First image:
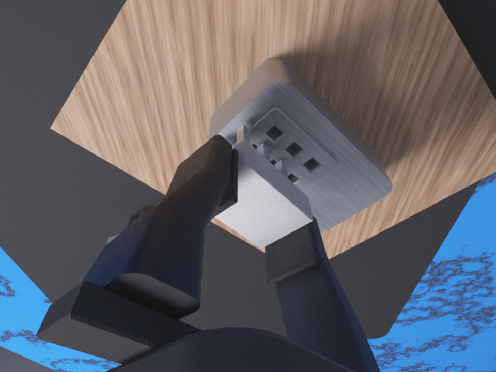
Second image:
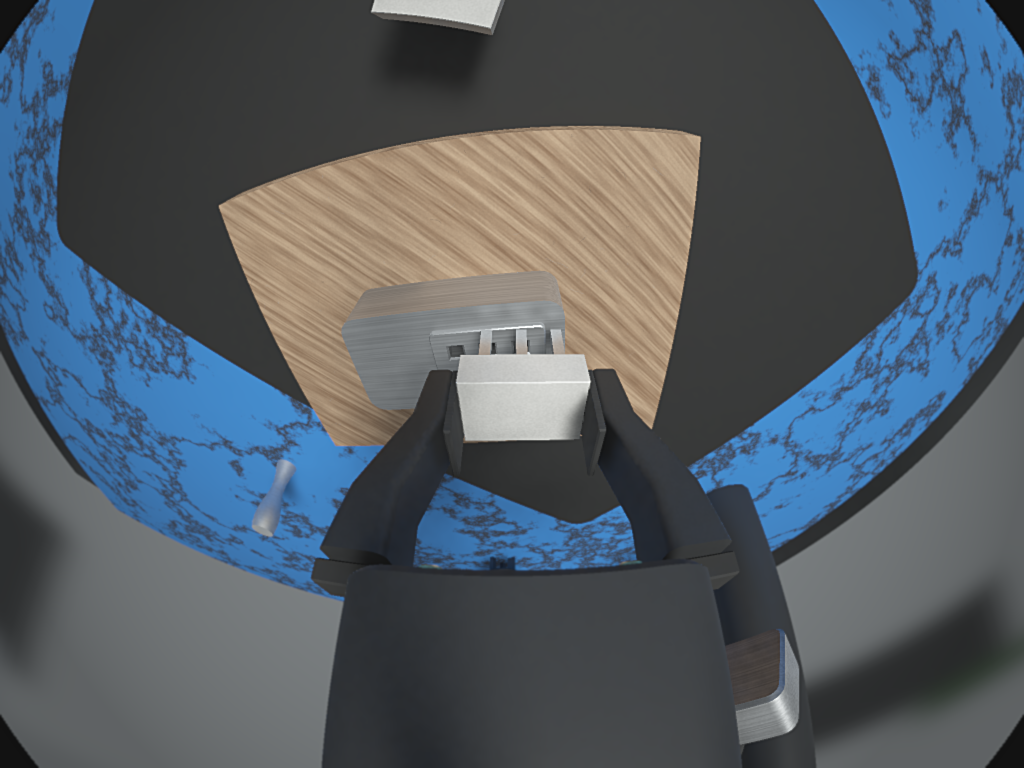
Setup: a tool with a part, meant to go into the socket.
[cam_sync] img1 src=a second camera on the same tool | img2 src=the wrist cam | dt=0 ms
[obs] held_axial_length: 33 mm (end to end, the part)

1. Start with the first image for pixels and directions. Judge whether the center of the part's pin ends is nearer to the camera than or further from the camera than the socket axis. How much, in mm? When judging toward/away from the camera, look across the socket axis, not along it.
4.6 mm nearer

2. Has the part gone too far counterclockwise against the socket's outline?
No

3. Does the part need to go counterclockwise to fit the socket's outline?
Yes

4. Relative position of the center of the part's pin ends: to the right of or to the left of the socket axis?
left

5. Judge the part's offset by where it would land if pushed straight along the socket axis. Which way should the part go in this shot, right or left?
It should go right.
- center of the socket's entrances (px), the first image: [283, 158]
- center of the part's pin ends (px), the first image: [252, 155]
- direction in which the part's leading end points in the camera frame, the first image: [0.00, -0.67, 0.74]
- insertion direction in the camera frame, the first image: [0.00, -0.67, 0.74]
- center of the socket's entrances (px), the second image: [490, 362]
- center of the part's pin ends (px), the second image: [520, 347]
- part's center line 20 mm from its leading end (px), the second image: [522, 385]
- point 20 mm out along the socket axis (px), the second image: [488, 400]
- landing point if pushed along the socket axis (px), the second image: [520, 344]
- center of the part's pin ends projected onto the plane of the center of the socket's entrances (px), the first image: [251, 153]
